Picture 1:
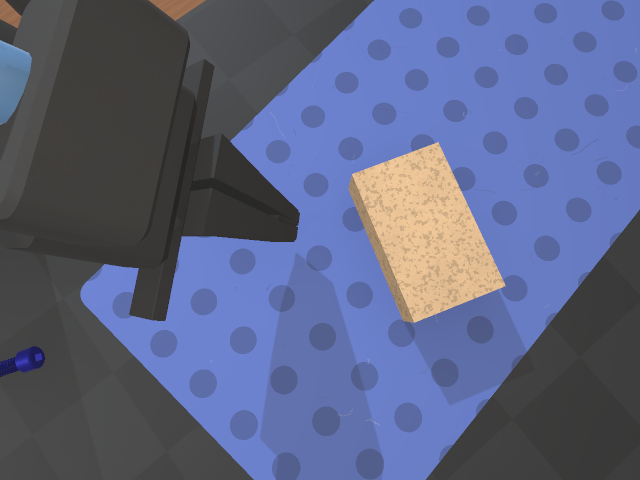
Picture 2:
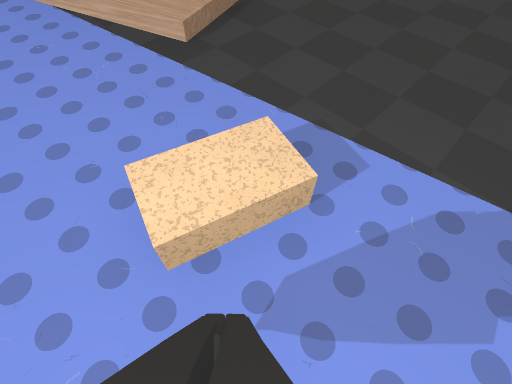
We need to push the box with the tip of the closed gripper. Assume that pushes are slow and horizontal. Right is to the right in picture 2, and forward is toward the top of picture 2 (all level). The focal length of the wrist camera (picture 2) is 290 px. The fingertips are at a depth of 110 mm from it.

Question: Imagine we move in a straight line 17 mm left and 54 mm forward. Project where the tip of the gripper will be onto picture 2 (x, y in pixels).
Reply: (196, 213)

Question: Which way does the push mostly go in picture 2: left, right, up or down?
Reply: up

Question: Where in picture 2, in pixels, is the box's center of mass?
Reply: (222, 186)

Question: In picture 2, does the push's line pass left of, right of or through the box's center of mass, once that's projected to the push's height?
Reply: Left of it

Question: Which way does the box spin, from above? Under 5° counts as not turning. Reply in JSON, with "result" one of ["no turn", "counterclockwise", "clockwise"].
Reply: {"result": "clockwise"}

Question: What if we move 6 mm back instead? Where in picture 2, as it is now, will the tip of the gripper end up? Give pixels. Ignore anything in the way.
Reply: (224, 354)

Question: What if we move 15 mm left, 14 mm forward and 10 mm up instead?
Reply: (186, 290)

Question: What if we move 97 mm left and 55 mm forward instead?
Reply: (32, 210)

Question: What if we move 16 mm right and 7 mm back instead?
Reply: (268, 357)

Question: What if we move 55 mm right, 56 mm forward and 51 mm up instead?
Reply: (379, 136)

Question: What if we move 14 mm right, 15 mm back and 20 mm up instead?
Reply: (266, 379)
